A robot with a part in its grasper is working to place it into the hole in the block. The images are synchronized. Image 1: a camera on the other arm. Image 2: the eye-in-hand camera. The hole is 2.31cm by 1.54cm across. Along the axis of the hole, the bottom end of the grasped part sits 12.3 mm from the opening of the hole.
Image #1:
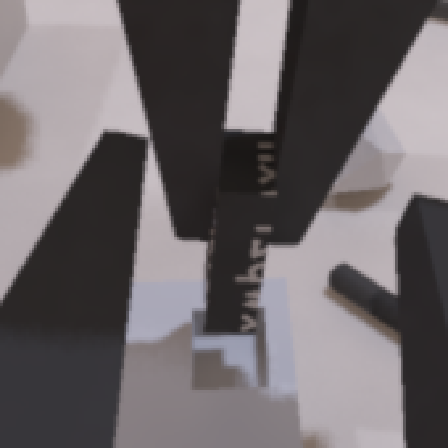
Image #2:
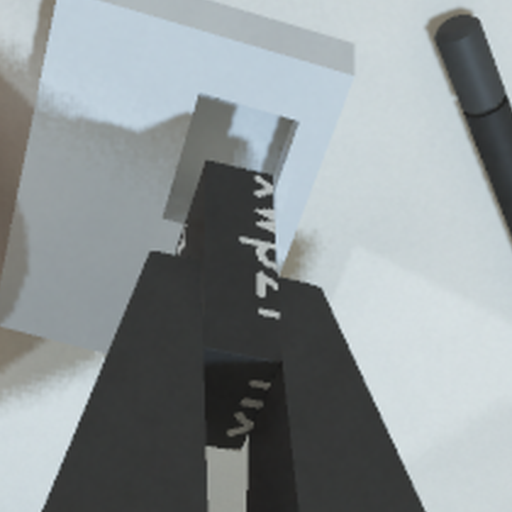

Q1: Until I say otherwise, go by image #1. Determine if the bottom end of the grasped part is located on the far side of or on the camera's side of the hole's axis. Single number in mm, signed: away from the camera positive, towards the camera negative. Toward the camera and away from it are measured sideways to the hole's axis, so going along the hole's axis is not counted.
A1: +0.5
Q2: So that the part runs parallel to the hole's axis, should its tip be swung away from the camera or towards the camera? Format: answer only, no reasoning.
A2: Towards
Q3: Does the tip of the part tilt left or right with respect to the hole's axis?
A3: Left
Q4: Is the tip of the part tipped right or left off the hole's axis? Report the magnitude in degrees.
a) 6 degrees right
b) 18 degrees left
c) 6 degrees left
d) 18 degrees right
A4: c
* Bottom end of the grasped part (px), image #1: x=228, y=301
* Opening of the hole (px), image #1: x=229, y=346
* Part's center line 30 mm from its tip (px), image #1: x=243, y=188
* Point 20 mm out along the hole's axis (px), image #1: x=227, y=273
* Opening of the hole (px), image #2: x=228, y=171
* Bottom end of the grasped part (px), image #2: x=222, y=213
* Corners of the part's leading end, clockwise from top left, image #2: x=205, y=158, x=272, y=174, x=238, y=263, x=175, y=250
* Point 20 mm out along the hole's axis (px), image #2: x=217, y=245
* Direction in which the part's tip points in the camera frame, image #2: [-0.01, -0.70, 0.72]
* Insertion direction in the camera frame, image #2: [0.07, -0.61, 0.79]
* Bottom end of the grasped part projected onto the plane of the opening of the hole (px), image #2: x=229, y=168
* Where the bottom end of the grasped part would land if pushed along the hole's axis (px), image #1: x=229, y=345
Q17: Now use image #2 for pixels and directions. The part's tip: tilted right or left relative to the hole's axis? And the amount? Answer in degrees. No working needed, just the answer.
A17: Left, 5 degrees
